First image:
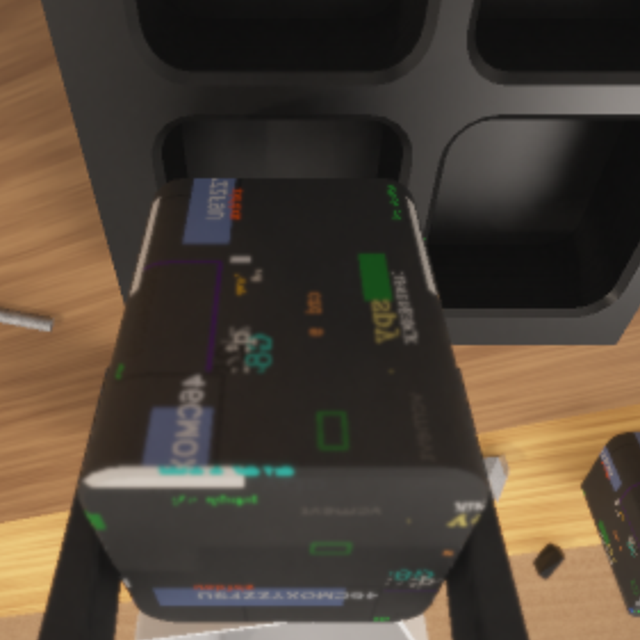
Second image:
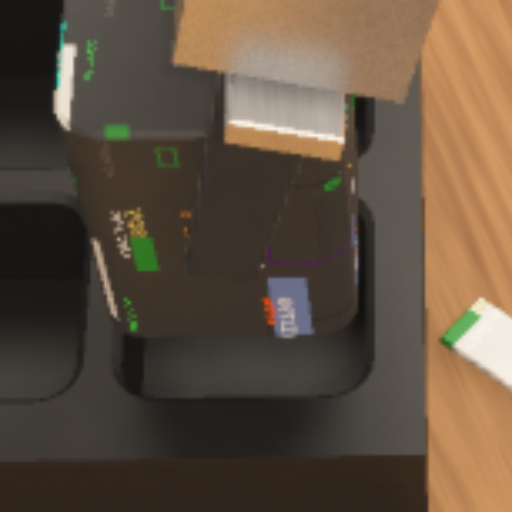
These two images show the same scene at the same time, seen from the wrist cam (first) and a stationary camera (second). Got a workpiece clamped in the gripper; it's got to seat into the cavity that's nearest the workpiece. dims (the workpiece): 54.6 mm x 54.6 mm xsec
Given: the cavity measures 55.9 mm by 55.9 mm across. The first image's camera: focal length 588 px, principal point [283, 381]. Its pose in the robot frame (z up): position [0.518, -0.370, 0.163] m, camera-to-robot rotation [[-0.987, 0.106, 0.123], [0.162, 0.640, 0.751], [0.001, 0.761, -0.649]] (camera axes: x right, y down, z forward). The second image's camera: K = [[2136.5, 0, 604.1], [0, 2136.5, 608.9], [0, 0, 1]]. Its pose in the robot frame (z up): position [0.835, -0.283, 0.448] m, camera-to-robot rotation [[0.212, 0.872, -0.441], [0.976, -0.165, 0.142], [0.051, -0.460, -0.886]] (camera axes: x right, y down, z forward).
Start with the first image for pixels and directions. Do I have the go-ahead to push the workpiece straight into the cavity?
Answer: Yes. It's lined up and straight, so push it straight in.
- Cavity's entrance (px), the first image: [282, 232]
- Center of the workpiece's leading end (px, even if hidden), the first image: [283, 282]
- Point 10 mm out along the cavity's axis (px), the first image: [282, 256]
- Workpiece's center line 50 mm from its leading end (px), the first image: [283, 467]
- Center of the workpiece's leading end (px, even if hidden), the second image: [236, 237]
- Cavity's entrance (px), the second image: [245, 291]
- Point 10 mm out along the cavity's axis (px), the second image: [241, 265]
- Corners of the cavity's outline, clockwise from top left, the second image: [130, 196], [366, 194], [365, 390], [117, 393]
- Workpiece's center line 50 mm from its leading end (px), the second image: [211, 87]
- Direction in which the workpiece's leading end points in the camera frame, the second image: [-0.05, 0.46, 0.89]
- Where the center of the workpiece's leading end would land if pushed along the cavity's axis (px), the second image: [245, 290]
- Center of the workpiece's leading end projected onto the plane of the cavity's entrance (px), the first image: [283, 231]
